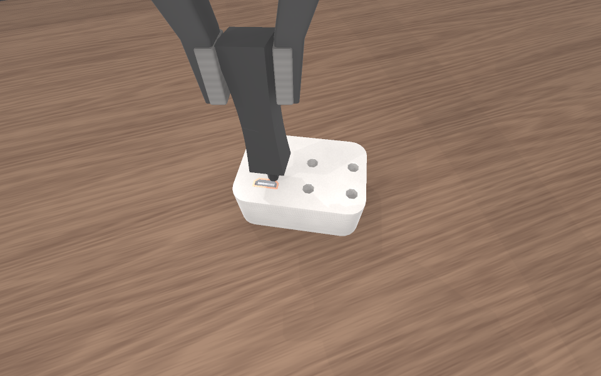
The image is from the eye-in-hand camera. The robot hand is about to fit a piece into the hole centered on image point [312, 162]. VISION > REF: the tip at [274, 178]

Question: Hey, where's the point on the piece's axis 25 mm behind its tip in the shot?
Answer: [268, 150]
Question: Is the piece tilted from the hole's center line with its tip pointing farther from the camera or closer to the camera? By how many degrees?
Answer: 6° closer
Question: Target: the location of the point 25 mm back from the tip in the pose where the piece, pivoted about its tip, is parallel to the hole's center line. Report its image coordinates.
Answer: [269, 153]
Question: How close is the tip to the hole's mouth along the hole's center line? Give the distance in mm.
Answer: 0.9 mm
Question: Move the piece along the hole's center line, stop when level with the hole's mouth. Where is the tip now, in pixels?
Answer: [274, 179]
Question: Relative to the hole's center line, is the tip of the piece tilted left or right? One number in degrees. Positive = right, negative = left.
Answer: 2
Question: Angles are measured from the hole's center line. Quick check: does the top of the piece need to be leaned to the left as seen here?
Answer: No.
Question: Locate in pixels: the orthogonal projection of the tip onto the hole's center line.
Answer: [312, 161]
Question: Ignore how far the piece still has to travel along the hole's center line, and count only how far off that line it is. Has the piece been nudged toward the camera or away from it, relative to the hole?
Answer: Toward it
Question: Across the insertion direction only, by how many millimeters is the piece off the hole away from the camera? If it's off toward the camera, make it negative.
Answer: -11.9 mm
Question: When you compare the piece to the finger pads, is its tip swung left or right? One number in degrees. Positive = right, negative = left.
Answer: 3
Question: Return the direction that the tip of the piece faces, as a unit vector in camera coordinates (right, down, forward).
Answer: [0.05, 0.63, 0.77]
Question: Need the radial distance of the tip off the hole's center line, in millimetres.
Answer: 29.0
